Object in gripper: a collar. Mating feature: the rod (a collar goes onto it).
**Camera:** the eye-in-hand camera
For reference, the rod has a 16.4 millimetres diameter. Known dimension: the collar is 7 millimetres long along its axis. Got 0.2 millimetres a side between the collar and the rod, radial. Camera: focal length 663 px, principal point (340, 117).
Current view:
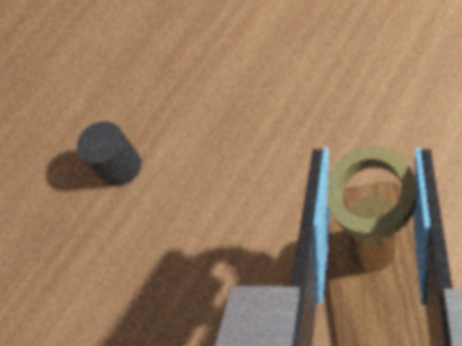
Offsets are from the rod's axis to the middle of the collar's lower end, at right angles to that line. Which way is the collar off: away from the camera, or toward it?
toward
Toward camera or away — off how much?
3 mm toward the camera.
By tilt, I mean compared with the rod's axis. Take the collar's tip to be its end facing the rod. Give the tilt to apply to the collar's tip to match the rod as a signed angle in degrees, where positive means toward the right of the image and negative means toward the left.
-7°
